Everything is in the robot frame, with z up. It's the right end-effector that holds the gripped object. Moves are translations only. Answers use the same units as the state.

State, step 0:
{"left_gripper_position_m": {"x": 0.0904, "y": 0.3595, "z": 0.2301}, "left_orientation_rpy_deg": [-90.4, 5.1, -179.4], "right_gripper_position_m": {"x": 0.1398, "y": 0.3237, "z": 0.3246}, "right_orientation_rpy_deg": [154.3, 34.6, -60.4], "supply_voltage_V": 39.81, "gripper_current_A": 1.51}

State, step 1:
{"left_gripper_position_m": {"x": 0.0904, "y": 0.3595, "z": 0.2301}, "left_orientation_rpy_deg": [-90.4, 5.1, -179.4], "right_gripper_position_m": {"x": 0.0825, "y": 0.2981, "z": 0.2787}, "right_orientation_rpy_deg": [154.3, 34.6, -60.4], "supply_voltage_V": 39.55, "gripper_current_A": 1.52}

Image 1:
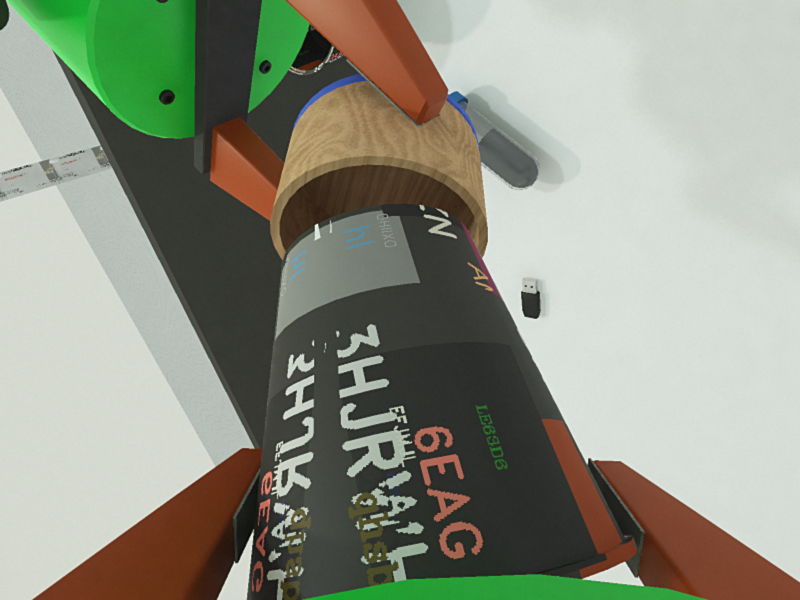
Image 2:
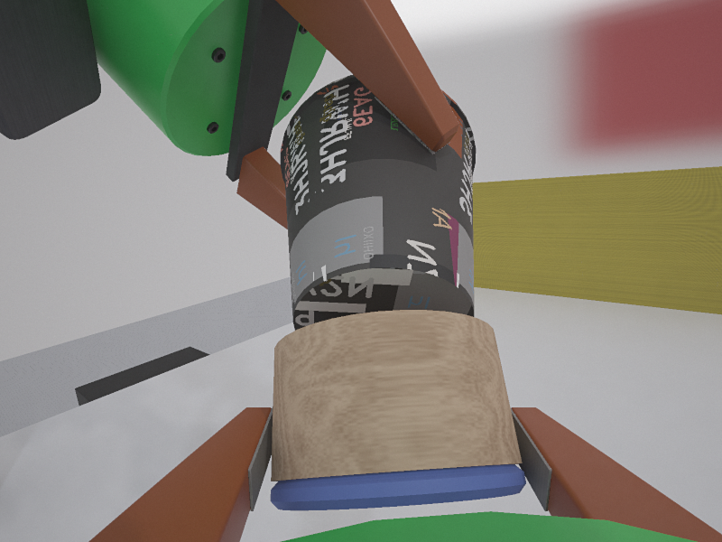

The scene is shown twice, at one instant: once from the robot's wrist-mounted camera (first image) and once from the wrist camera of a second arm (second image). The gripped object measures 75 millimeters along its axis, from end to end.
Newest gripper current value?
1.52 A
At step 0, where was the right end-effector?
{"x": 0.1398, "y": 0.3237, "z": 0.3246}
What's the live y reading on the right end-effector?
0.2981
